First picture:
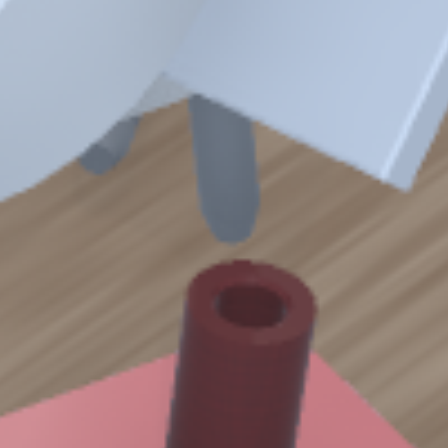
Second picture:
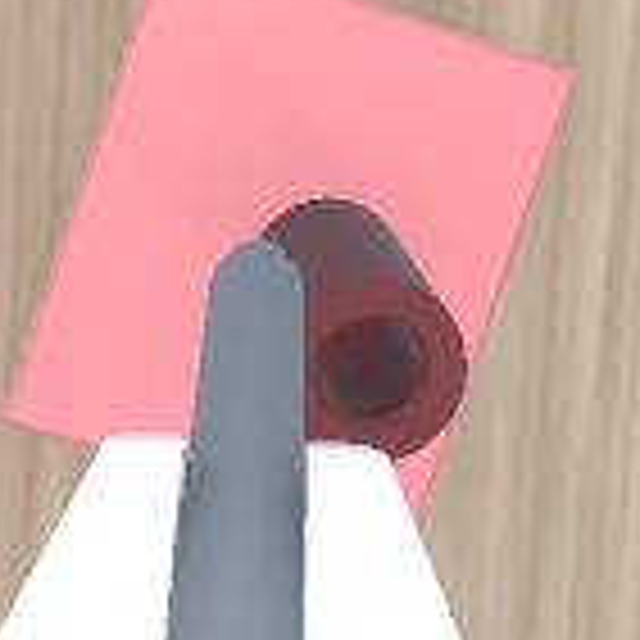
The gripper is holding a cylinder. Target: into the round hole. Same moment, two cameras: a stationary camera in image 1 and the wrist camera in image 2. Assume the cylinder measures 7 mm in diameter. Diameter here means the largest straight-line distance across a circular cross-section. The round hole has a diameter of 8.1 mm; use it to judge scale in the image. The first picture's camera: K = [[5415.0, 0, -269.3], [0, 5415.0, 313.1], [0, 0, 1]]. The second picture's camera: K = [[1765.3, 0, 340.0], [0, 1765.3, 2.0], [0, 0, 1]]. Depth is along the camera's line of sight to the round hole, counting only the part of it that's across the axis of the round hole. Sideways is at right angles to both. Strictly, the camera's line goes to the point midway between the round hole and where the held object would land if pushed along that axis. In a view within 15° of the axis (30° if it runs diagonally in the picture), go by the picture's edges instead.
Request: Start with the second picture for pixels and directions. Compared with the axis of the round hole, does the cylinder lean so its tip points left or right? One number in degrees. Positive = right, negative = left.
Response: 9

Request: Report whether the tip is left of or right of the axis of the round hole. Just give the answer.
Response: left

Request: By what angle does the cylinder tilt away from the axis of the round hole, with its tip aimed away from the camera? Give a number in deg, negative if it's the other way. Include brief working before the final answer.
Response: Tip at [258, 267]
30 mm back along its center line: [244, 473]
If it were straight, that would be at [298, 391]
The difference has a component of 57.9 px away from the camera
At about 16.15 px/mm, that's 57.9 / 16.15 = 3.6 mm
Its rear end leans asin(3.6 / 30) = 7° that way, so its tip points towards the camera
Answer: -7

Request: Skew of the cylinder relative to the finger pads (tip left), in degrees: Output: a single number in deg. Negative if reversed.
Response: 0

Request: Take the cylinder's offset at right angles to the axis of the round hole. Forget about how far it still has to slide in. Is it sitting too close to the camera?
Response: Yes
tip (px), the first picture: [232, 229]
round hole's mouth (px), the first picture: [251, 301]
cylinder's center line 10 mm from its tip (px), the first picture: [226, 165]
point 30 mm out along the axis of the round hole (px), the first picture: [282, 92]
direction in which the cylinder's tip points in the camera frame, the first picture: [0.14, 0.72, 0.68]
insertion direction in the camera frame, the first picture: [-0.05, 0.77, 0.64]
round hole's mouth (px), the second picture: [371, 371]
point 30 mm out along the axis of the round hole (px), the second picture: [442, 520]
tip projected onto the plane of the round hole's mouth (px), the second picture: [257, 265]
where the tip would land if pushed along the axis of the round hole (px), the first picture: [232, 233]

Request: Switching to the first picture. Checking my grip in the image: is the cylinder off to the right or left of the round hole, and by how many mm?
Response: Left, 3.3 mm

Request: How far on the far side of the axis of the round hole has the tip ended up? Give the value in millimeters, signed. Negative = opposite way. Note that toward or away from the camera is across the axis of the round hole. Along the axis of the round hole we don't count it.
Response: 11.9
